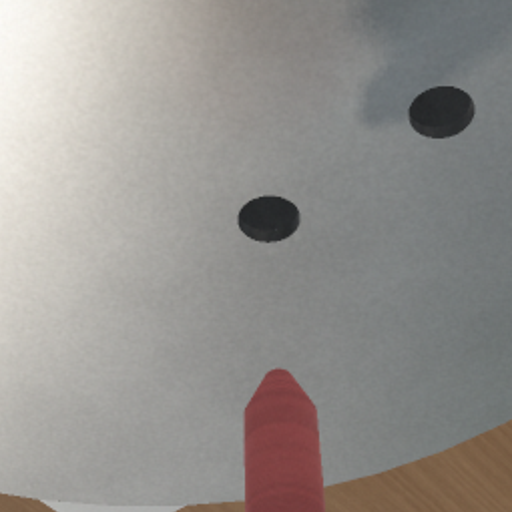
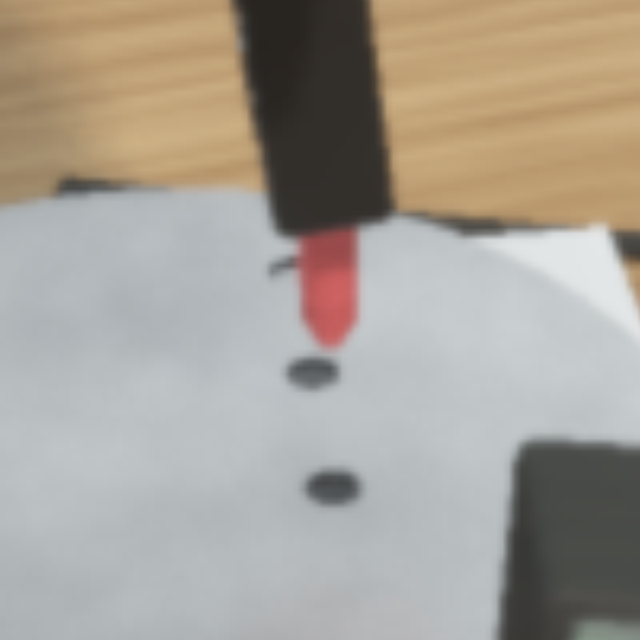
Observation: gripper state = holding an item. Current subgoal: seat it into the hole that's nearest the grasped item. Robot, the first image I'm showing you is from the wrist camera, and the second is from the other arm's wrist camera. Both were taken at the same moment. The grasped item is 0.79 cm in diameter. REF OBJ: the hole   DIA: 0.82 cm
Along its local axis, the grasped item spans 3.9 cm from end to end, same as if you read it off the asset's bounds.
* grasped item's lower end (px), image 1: (278, 377)
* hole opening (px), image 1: (269, 219)
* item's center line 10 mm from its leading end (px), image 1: (282, 460)
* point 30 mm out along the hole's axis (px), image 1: (281, 422)
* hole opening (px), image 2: (333, 487)
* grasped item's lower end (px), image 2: (330, 343)
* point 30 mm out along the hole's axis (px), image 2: (330, 309)
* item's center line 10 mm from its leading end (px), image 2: (329, 281)
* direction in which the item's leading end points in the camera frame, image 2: [0.01, 0.84, 0.54]
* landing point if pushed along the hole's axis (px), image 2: (333, 487)
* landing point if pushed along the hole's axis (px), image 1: (269, 219)
